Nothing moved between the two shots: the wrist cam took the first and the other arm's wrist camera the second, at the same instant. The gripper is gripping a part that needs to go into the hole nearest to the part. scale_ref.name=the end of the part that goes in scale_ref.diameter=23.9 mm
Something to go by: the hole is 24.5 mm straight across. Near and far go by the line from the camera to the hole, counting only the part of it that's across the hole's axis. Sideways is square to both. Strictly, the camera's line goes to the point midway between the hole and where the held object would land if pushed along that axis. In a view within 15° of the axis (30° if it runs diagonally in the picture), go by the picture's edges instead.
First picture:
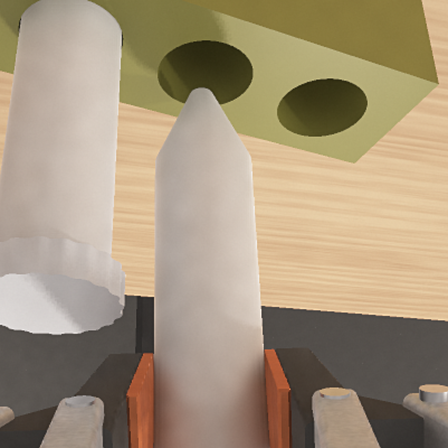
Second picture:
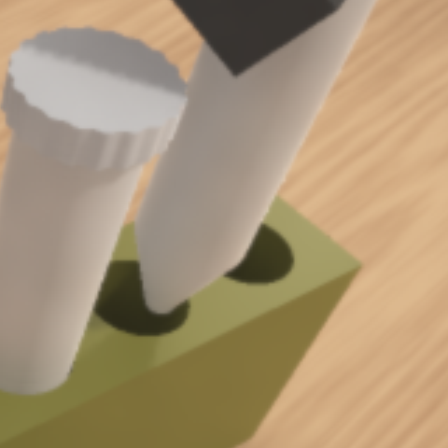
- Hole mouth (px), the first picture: (205, 75)
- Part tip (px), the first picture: (201, 95)
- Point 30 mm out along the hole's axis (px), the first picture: (207, 173)
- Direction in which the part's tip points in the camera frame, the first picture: [-0.03, -0.90, 0.44]
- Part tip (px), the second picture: (158, 304)
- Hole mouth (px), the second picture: (137, 297)
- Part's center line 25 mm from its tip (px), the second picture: (195, 221)
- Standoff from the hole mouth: 2.0 mm
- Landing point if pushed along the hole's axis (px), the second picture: (155, 309)
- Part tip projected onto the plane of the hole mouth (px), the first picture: (201, 89)
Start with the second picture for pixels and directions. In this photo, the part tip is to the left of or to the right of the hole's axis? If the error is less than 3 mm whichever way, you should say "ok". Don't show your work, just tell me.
Right
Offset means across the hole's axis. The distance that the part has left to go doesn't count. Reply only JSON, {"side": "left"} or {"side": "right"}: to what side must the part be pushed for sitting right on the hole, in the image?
{"side": "left"}
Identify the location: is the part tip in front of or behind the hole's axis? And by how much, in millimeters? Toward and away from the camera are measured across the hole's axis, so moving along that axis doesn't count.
1.9 mm in front
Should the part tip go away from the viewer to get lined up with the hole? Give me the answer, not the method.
Yes
